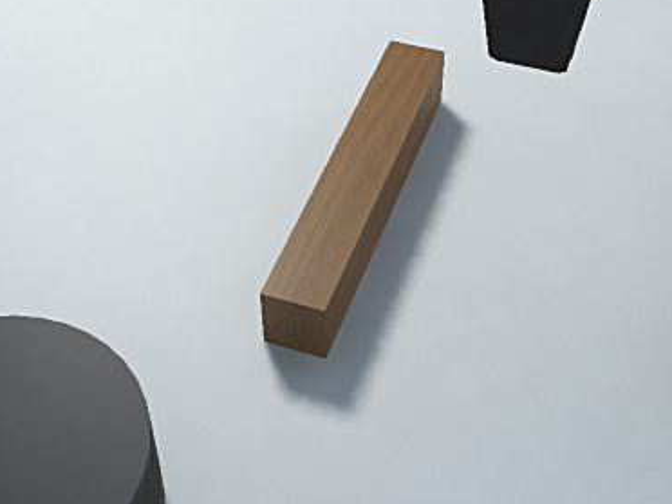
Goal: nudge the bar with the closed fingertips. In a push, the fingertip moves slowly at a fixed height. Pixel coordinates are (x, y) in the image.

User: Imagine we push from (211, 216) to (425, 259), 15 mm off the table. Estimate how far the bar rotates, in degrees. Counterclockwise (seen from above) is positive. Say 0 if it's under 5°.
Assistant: 39

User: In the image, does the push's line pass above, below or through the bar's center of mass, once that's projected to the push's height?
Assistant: Below it

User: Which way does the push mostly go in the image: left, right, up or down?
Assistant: right
